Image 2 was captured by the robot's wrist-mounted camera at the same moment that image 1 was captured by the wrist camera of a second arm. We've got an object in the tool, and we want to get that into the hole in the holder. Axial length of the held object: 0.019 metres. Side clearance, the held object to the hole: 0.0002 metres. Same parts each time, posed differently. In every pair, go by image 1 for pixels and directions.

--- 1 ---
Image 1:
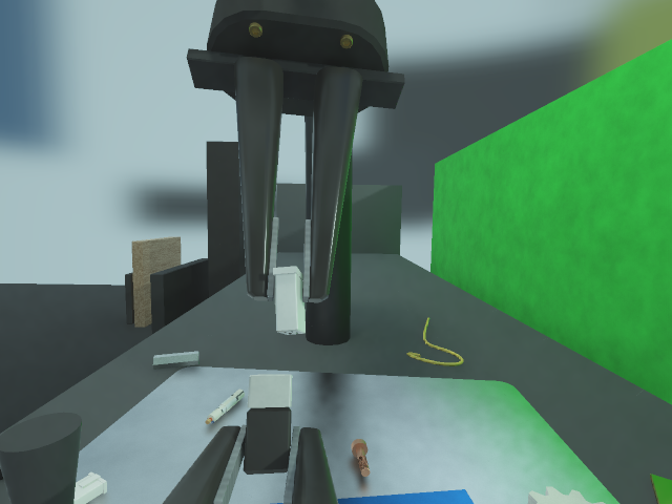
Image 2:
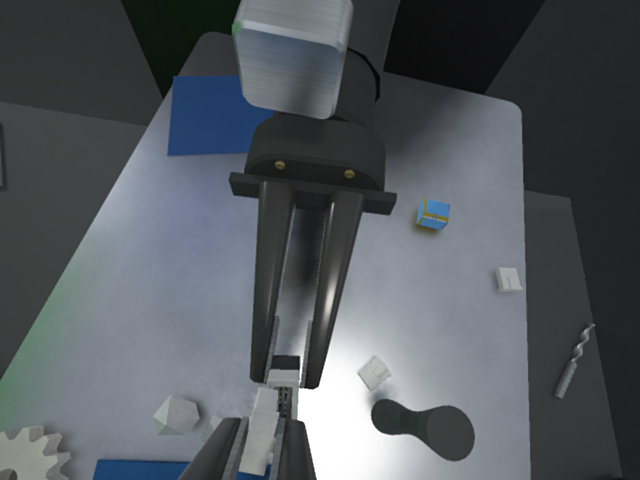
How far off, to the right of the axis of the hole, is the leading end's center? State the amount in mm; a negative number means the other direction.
5.6

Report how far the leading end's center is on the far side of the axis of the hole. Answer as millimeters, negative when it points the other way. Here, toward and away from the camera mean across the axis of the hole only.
-5.5

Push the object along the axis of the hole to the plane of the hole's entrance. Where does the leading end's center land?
(290, 374)

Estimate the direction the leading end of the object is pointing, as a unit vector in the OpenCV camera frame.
[0.07, 0.96, -0.28]

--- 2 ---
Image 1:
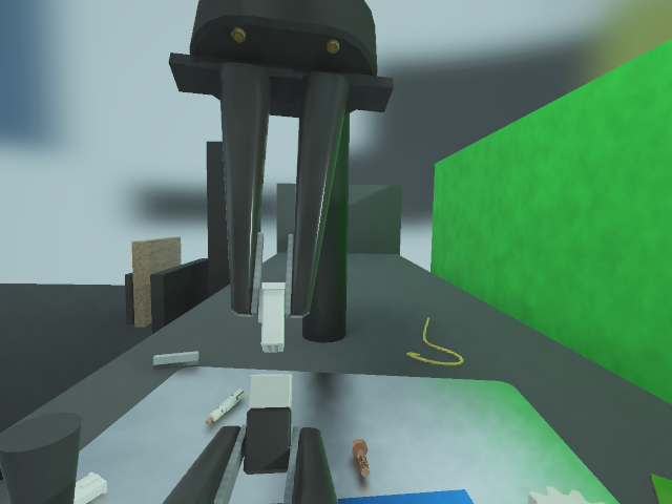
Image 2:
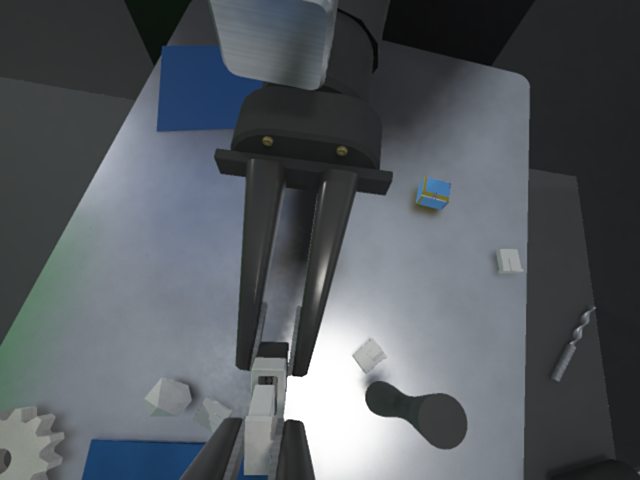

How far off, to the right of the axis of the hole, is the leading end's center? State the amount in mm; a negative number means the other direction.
0.0

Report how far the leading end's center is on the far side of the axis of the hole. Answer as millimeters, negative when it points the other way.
-1.7

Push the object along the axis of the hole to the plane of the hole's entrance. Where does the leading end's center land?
(271, 375)

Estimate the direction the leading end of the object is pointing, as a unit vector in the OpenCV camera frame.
[0.05, 0.92, -0.39]

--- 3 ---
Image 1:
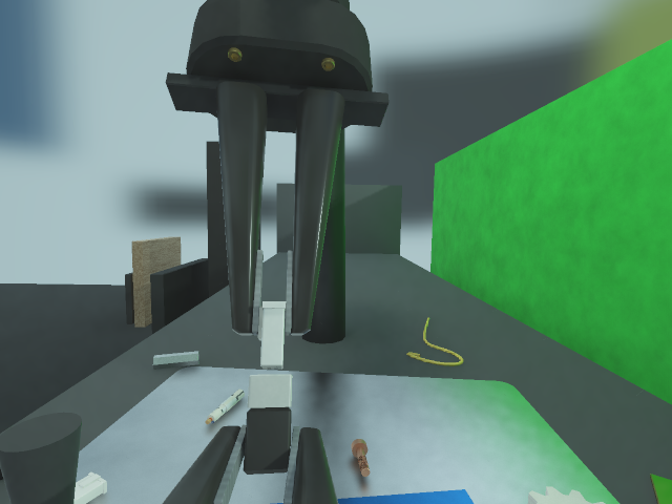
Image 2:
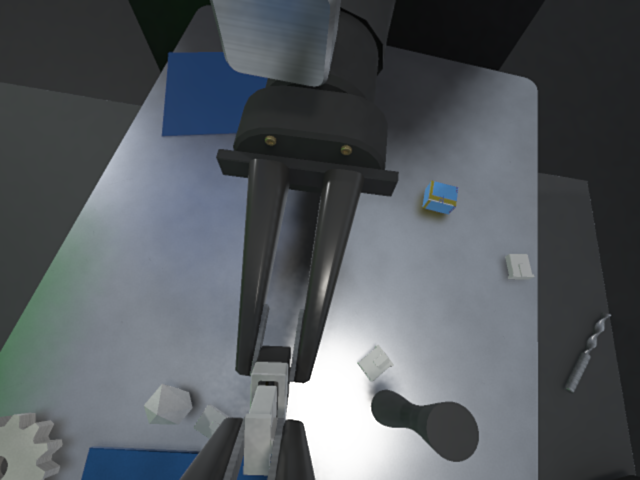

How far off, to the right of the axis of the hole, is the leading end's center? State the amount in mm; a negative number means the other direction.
0.0

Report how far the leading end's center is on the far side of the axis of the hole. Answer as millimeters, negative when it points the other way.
0.0

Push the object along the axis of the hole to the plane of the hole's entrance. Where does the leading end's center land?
(271, 376)

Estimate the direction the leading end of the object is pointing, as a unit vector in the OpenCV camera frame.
[0.02, 0.93, -0.37]

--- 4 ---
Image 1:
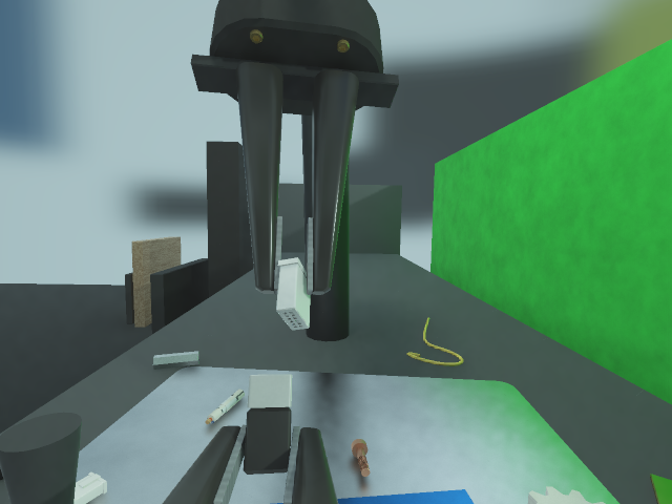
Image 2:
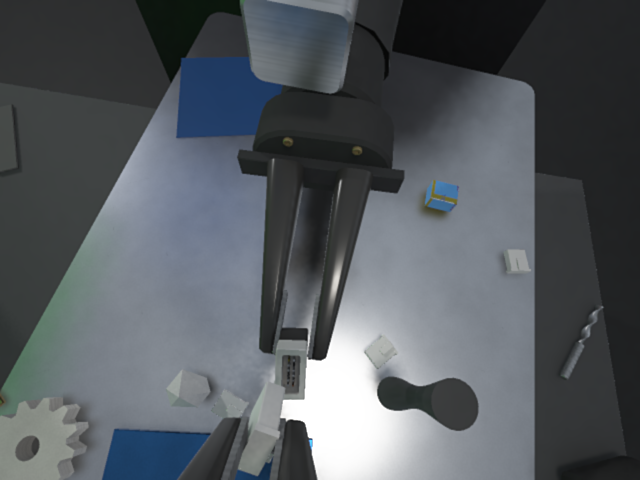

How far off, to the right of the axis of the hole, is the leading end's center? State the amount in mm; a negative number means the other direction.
6.1

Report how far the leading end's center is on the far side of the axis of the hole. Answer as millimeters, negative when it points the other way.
0.1

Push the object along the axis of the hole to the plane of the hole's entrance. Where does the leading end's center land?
(292, 375)

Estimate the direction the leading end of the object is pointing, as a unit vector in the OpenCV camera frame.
[0.02, 0.79, -0.61]
